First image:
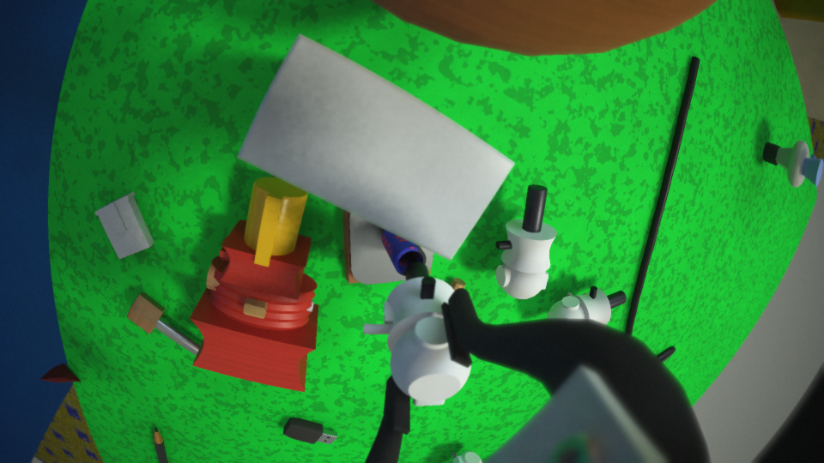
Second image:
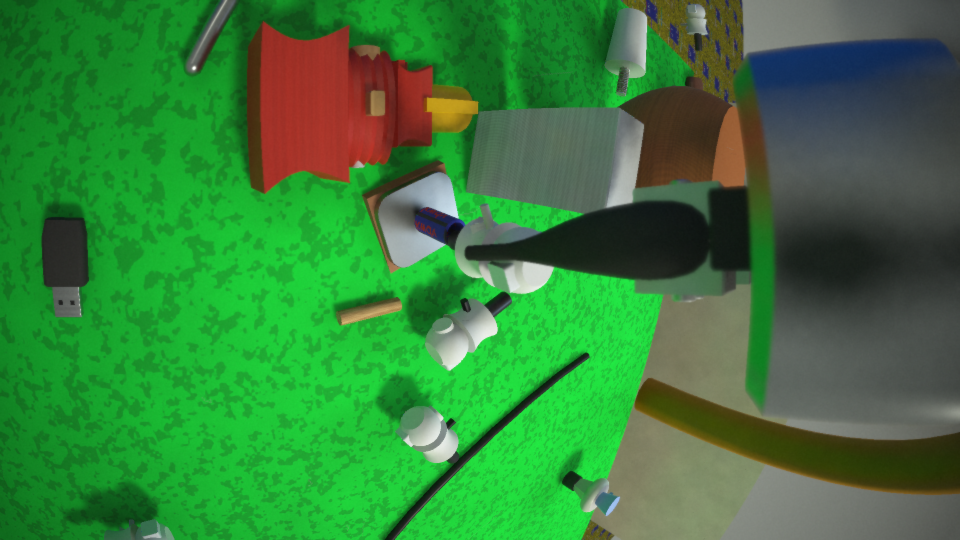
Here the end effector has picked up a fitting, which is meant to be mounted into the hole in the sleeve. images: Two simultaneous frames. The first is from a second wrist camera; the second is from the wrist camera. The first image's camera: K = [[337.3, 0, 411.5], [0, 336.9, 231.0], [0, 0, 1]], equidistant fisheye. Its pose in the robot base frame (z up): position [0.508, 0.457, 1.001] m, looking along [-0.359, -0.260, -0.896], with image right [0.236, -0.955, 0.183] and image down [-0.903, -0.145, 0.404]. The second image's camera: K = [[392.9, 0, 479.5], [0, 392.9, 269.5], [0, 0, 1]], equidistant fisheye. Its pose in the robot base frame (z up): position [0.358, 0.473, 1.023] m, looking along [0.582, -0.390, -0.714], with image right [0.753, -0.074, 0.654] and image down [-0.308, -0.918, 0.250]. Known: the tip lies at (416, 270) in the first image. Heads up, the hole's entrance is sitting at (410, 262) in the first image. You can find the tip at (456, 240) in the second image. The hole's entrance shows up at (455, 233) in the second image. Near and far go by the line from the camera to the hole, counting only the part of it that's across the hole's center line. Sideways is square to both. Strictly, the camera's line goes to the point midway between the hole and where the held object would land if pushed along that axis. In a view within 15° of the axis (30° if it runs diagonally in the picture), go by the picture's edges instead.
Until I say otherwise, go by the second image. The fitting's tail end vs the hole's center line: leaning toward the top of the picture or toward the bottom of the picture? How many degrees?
4° up
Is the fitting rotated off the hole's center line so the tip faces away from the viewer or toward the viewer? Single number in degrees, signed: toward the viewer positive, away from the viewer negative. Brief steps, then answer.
If it were straight, the fitting would be seen about 44° from end-on
It's seen about 32° from end-on
Its tail end leans 44 - 32 = 12° toward the viewer, so its tip points away from the viewer
Answer: -12
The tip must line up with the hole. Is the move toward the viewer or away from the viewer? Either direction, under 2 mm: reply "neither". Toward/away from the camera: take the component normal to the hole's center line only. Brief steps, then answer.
The second image: tip at (456, 240), hole at (455, 233)
The first image: tip at (416, 270), hole at (410, 262)
Let g be the gap along the axis, d the offset away from the second image's camera, and s the offset downward in the second image
s ≈ 2.7 mm
In the second image it looks 1.4 mm out along the axis: 0.69 g + 0.72 d - 0.01 s = 1.4
In the first image it looks 0.2 mm across the axis (right is positive): 0.96 d + 0.26 s = 0.2
Solving: g = 2.6 mm, d = -0.5 mm
Answer: neither
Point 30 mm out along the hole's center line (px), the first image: (439, 309)
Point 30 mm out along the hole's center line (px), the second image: (506, 255)
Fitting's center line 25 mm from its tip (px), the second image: (490, 250)
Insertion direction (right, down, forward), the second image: [-0.67, -0.34, 0.65]
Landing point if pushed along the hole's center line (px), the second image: (452, 238)
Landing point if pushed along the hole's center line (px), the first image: (414, 267)
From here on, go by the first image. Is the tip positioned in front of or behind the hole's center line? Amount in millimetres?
2.7 mm behind
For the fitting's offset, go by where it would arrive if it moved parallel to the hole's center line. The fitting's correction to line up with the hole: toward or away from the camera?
Toward
